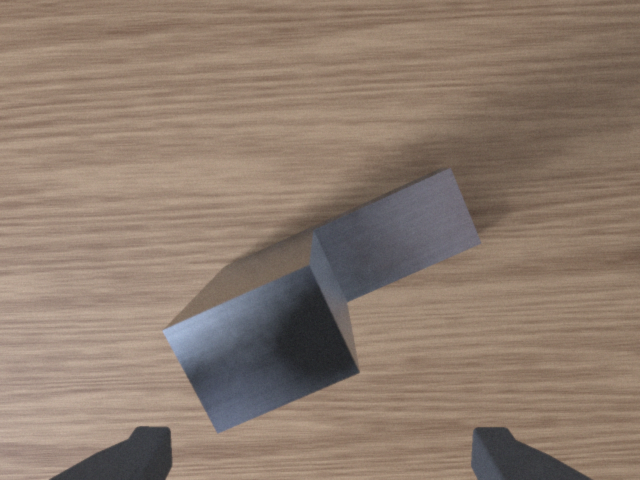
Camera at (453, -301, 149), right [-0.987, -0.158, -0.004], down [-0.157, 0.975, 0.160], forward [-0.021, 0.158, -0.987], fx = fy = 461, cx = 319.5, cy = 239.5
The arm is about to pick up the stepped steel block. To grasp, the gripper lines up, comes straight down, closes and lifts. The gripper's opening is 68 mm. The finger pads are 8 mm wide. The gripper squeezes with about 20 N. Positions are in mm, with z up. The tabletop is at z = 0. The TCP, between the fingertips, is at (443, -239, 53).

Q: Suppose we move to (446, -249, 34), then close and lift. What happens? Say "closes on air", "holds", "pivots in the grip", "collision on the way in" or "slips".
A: slips

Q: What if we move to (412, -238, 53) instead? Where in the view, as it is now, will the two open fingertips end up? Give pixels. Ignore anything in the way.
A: (303, 469) and (600, 470)

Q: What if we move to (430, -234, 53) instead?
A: (224, 474) and (520, 475)

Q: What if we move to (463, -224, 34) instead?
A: (113, 442) and (362, 442)

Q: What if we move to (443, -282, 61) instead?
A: (183, 270) and (530, 271)

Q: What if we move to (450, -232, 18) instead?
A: (182, 396) and (406, 396)
